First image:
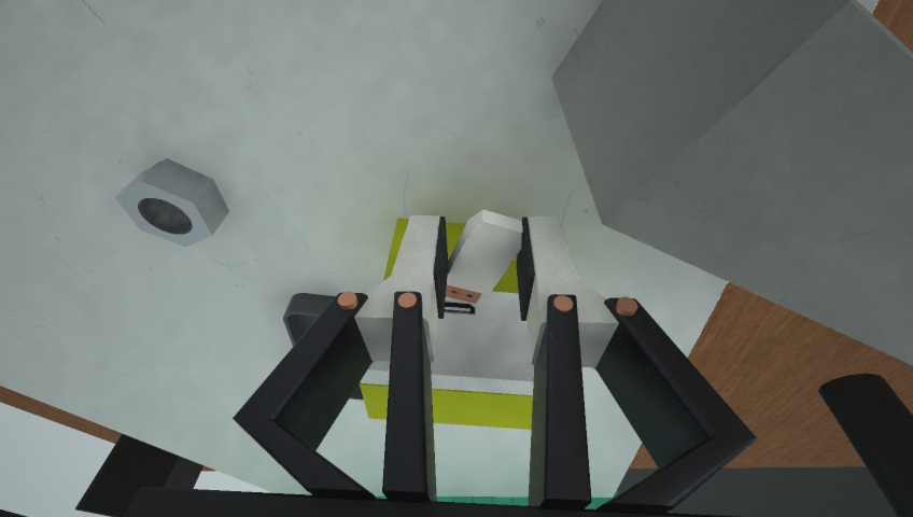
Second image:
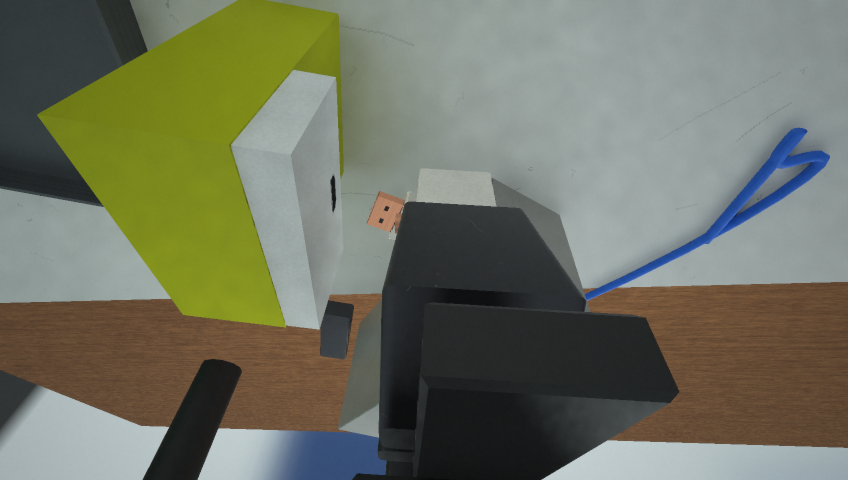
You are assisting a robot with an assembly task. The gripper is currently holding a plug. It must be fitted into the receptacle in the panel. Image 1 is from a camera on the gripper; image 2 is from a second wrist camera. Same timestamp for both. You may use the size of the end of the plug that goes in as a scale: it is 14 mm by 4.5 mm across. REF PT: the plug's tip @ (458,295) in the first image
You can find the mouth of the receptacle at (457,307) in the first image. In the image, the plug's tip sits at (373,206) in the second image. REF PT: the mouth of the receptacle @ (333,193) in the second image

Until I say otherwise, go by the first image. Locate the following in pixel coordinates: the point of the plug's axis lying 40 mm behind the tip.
(500,224)

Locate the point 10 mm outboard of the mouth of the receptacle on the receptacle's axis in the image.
(459,293)

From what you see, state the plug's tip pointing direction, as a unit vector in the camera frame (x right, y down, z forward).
[-0.32, 0.62, 0.72]

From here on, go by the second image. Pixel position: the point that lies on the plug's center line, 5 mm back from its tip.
(386,211)

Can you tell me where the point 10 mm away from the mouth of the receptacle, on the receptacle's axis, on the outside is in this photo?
(362,197)

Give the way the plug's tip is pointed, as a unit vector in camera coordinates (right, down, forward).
[-0.92, -0.32, -0.23]

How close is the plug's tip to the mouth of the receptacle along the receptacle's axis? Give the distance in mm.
14.5 mm

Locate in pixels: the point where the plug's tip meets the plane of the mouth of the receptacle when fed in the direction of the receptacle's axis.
(330,199)

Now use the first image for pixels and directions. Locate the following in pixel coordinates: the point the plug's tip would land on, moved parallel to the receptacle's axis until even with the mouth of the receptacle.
(455,316)

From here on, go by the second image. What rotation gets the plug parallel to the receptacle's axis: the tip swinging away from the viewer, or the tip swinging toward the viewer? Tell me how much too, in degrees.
away, 9°

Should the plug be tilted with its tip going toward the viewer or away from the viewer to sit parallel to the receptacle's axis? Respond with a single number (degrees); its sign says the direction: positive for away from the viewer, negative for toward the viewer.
9

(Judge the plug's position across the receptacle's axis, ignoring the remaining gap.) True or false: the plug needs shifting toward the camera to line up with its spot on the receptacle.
False

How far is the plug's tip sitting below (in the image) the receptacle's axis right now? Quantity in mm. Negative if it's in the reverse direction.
2.4

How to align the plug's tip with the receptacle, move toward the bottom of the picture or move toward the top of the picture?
up

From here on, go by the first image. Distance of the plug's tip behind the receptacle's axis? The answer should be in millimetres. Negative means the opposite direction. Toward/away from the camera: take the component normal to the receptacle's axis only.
-4.3

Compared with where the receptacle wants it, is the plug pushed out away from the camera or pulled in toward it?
Pulled in
